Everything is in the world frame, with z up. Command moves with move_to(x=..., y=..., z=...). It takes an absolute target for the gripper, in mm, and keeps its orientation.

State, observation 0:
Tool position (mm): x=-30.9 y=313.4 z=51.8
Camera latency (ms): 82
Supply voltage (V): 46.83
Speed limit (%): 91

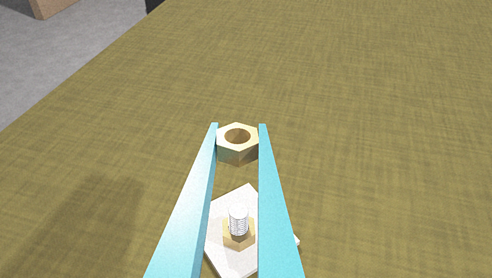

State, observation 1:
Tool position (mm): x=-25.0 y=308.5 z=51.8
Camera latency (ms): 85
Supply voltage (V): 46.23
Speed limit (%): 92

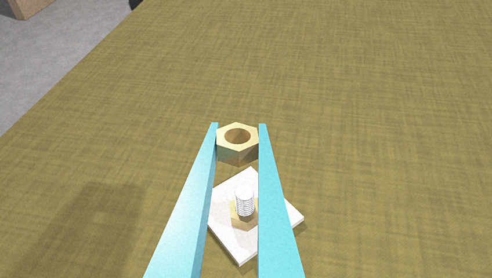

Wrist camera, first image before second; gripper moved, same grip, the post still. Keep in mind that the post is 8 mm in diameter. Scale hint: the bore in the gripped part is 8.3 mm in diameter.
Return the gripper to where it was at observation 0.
move_to(x=-30.9, y=313.4, z=51.8)
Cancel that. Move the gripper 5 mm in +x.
move_to(x=-20.0, y=308.5, z=51.8)
